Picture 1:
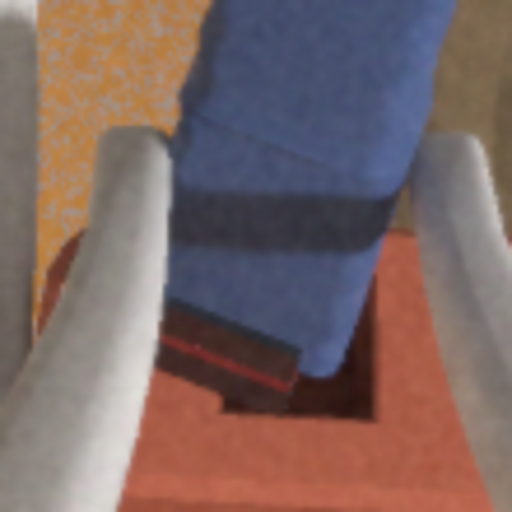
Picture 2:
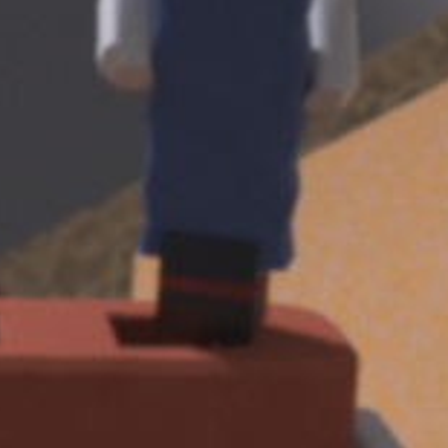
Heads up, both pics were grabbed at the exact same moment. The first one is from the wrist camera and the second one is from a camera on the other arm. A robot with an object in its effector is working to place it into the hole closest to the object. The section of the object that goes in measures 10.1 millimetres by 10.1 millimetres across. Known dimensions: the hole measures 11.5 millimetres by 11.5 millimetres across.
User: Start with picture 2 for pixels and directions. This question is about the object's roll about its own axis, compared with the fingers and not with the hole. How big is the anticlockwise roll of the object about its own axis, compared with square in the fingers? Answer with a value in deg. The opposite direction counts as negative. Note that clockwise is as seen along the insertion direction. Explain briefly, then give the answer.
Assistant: Across its tip, its midline runs from (166, 322) to (256, 334)
Square in the fingers, that would run from (165, 327) to (256, 329)
So it's rolled about 20° clockwise
Answer: -20

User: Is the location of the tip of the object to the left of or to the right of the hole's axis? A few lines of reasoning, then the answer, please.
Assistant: Tip at (210, 328), hole at (169, 330)
Gap along the axis ≈ 0.2 mm
Pushed straight in, it lands at (210, 330)
Its miss has a component of 41.5 px to the right
Scale that way ≈ 9.55 px/mm
Offset = 41.5 / 9.55 = 4.3 mm
Answer: right

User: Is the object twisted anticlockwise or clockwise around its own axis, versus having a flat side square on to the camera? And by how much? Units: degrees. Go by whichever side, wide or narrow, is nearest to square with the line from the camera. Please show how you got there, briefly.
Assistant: Across its tip, its midline runs from (166, 322) to (256, 334)
Square to the camera, that would run from (165, 324) to (256, 332)
So it's rolled about 10° clockwise
Answer: 10 degrees clockwise

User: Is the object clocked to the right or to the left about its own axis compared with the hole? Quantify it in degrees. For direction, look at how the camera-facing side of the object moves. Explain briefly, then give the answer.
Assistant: Across its tip, its midline runs from (166, 322) to (256, 334)
Matched to the hole, that would run from (165, 327) to (256, 329)
So it's rolled about 20° to the left
Answer: 20 degrees left

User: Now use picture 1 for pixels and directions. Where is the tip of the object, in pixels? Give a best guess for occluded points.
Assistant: (239, 338)

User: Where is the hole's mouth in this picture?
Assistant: (297, 341)

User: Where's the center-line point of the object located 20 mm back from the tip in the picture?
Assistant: (273, 217)

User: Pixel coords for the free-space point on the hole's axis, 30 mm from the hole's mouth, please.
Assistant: (361, 157)

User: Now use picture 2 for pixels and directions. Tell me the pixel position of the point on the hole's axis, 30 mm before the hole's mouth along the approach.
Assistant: (184, 49)

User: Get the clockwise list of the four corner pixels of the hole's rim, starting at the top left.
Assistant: (108, 313), (214, 315), (233, 348), (121, 346)

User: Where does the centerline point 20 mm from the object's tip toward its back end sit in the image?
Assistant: (224, 144)

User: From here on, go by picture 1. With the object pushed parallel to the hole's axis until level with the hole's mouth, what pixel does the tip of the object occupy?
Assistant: (239, 339)

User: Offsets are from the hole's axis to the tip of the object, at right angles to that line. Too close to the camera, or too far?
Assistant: Too close.

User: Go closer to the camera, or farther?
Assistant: Farther.
